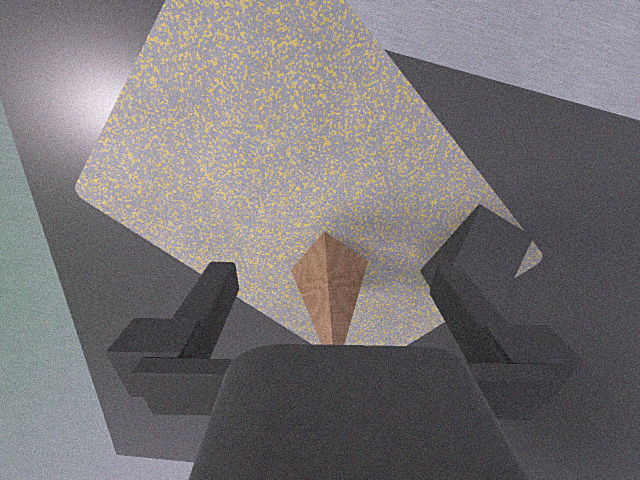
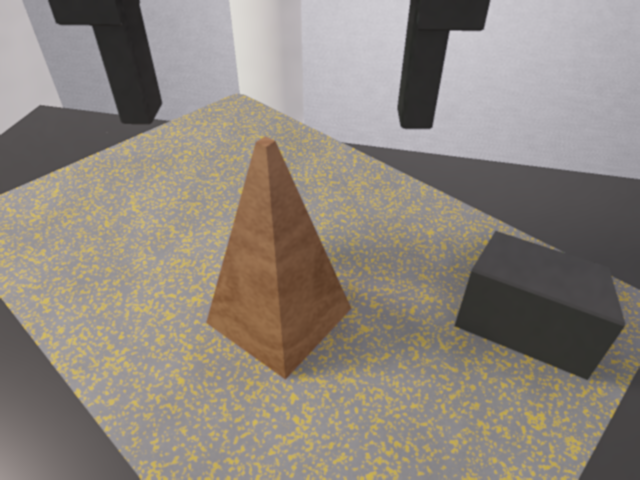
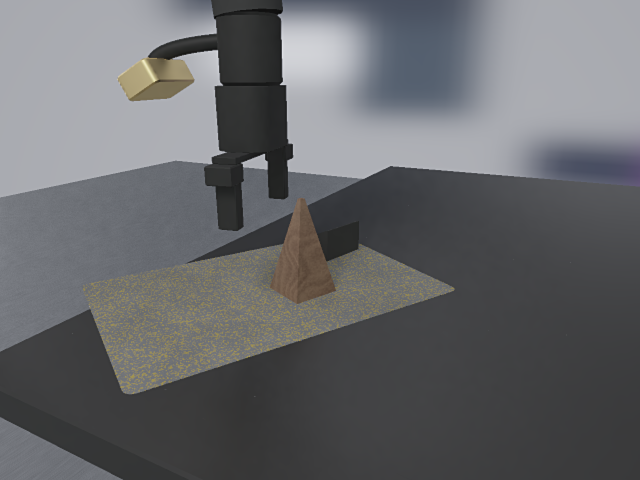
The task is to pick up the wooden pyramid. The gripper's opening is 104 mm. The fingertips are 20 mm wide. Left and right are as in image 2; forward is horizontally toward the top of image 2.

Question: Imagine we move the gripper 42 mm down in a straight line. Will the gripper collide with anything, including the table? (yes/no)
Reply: no
